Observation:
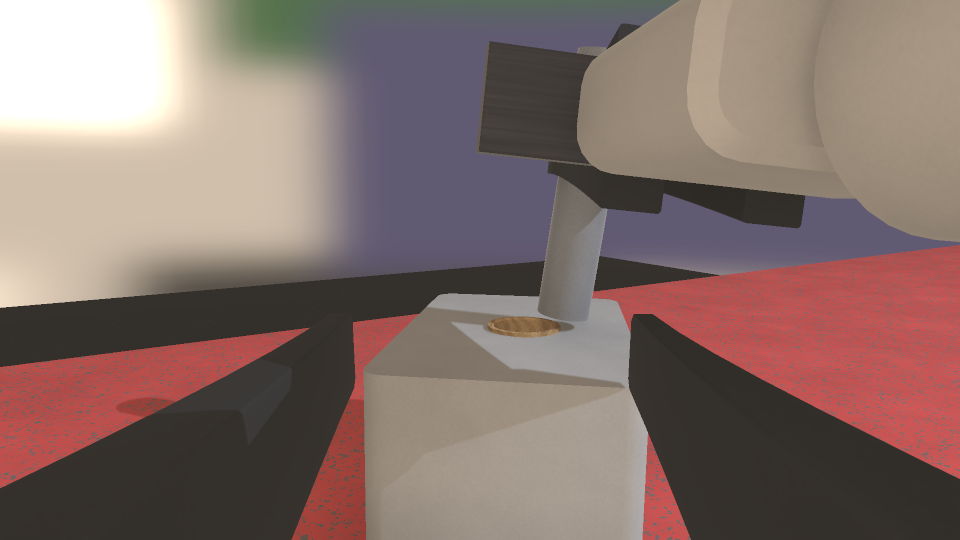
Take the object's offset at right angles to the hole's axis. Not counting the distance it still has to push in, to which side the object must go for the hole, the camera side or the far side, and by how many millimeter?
To the camera side, 3.6 mm.
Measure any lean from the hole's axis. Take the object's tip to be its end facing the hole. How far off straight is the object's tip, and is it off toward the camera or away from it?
2°, away from the camera
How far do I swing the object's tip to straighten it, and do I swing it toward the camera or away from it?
2°, toward the camera
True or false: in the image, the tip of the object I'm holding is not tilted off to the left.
False
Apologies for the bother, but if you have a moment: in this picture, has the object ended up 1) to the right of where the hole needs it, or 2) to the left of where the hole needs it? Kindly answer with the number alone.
1
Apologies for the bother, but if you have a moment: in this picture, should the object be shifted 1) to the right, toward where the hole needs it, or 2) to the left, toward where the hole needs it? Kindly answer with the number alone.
2
